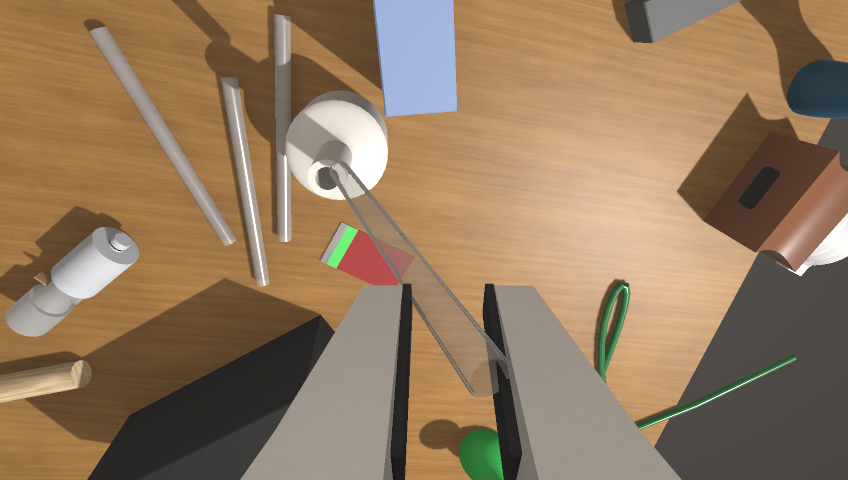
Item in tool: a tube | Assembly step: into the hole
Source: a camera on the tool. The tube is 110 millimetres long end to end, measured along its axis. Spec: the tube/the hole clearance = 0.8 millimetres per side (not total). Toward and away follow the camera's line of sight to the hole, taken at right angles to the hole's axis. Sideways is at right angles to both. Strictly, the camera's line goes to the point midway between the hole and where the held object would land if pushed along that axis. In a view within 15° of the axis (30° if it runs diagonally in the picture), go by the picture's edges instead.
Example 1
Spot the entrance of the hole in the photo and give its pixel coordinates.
[327, 178]

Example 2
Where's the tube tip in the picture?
[339, 170]

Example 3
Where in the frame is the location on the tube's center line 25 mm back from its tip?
[355, 192]

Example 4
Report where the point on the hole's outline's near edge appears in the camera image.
[330, 167]

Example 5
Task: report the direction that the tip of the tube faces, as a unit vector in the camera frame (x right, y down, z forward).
[-0.36, -0.39, 0.84]

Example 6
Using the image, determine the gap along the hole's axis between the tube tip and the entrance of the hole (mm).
6

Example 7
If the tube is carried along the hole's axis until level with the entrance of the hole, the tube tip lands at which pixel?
[341, 165]

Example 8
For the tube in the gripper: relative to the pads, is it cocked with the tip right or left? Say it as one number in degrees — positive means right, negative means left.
-21

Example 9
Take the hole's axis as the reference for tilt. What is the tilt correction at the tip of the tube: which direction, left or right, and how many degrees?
Right, 15°

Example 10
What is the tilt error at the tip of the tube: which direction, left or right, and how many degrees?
Left, 15°

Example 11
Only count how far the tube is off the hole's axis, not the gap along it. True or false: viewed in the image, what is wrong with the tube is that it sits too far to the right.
True

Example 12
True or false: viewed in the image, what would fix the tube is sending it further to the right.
False

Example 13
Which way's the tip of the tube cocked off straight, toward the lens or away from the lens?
Away

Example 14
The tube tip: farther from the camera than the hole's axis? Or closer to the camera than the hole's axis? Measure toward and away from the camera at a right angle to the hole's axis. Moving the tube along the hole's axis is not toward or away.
Closer

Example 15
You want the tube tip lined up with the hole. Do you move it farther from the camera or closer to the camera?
Farther
